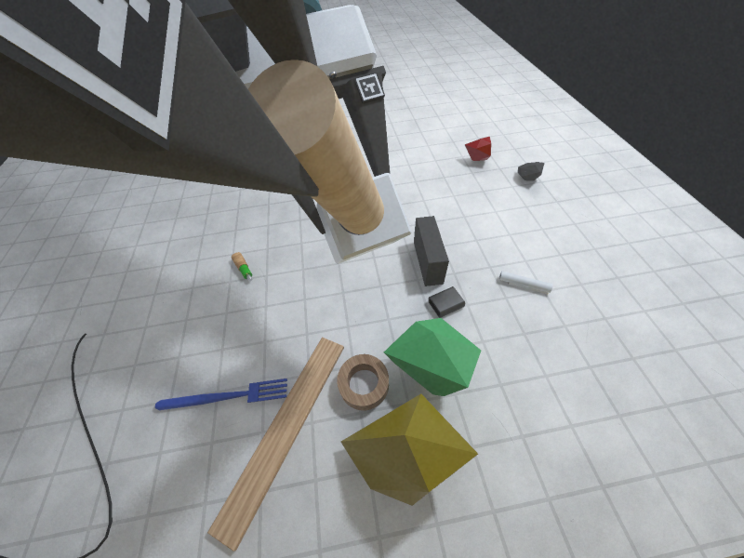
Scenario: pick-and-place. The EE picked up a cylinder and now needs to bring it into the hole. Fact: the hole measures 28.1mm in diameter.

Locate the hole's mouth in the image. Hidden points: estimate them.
(358, 212)
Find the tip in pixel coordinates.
(361, 211)
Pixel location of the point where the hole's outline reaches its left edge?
(335, 211)
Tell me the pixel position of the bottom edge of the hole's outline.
(358, 235)
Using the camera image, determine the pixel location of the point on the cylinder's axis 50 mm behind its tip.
(337, 178)
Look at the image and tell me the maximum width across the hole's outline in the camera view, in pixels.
45 px
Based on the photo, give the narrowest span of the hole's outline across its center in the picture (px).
43 px
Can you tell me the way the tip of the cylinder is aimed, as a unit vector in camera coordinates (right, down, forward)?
[0.17, 0.07, 0.98]
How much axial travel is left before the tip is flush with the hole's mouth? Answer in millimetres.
12.0 mm
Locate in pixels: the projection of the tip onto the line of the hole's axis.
(361, 208)
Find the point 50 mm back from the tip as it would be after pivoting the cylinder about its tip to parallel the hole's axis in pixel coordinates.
(381, 184)
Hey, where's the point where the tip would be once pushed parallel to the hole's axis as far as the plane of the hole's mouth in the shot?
(357, 215)
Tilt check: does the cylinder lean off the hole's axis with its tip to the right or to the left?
right
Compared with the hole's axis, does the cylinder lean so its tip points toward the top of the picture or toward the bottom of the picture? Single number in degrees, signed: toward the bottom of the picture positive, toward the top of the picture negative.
+3
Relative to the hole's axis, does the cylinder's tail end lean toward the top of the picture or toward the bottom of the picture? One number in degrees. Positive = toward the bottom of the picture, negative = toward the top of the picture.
-3
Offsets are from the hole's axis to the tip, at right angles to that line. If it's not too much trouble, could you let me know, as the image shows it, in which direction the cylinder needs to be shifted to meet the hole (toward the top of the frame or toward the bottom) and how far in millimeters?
Toward the top of the frame, 2.0 mm
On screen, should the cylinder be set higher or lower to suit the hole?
higher
